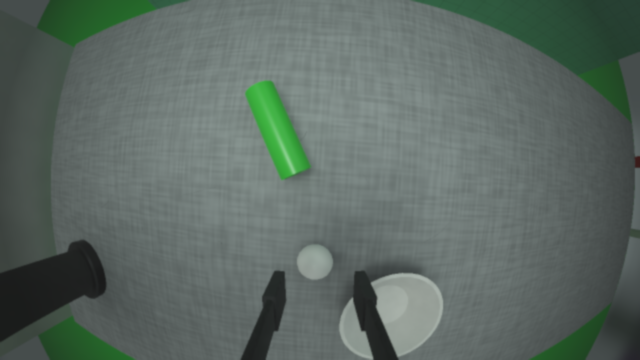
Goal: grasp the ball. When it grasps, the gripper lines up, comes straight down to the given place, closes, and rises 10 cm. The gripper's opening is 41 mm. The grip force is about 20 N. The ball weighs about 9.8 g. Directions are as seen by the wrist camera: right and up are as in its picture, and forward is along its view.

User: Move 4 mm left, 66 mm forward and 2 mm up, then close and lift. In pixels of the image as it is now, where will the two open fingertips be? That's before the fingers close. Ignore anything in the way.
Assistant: (291, 251) and (339, 251)

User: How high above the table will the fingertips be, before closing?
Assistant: 18 mm

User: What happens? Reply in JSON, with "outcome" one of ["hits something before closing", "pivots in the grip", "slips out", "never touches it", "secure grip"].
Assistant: {"outcome": "secure grip"}
